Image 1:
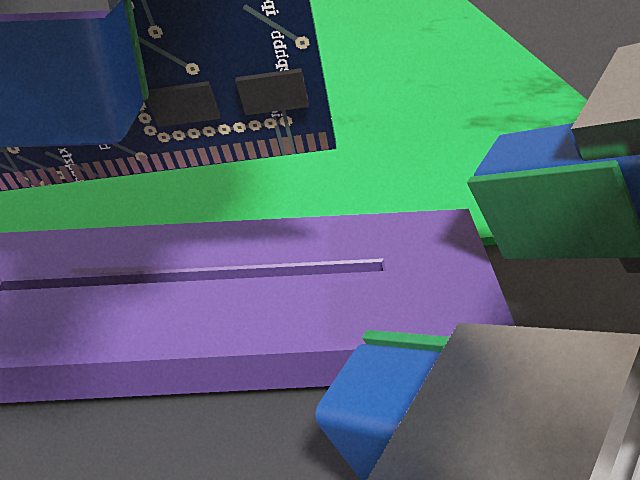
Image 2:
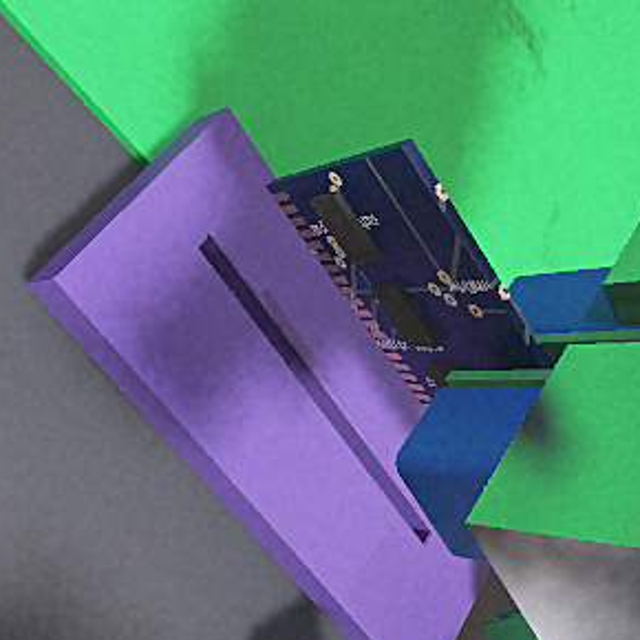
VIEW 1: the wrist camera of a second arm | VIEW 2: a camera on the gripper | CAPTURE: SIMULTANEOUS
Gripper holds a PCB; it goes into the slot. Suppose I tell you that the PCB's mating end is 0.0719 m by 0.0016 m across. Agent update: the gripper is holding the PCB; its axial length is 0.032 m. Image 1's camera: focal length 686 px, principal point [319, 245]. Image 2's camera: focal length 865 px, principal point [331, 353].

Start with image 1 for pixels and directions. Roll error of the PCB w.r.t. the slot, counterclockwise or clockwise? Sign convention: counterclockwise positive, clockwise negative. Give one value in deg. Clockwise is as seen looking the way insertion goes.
-3
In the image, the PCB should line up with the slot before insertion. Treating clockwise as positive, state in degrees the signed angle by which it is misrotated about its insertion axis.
+3°
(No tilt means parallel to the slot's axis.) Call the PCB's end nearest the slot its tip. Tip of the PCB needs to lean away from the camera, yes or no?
No
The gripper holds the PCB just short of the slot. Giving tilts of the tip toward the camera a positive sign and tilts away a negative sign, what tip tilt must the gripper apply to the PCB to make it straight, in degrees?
+11°
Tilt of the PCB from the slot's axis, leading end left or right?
Right
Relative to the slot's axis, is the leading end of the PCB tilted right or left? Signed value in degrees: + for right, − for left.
10
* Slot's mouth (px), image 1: [190, 274]
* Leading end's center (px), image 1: [127, 173]
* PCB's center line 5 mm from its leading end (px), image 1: [116, 150]
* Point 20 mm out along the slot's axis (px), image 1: [173, 183]
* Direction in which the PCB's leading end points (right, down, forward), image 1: [0.16, 0.65, 0.74]
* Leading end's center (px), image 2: [410, 382]
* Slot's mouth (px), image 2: [330, 406]
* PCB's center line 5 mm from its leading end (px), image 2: [430, 384]
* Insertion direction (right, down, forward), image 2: [-0.70, 0.03, 0.72]
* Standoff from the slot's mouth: 23 mm
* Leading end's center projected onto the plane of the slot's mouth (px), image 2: [305, 382]
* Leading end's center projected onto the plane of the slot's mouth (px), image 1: [152, 279]
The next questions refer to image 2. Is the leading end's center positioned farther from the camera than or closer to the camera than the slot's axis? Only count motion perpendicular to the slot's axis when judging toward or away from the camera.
Closer
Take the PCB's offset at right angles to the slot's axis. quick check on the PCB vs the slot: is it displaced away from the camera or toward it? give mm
toward the camera, 6 mm
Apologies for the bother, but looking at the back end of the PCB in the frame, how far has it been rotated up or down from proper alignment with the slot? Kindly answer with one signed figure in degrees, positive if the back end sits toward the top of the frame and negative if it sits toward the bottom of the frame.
-4°
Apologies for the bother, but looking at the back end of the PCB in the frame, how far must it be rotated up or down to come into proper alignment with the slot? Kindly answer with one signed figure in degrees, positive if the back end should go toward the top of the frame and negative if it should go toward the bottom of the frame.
+4°
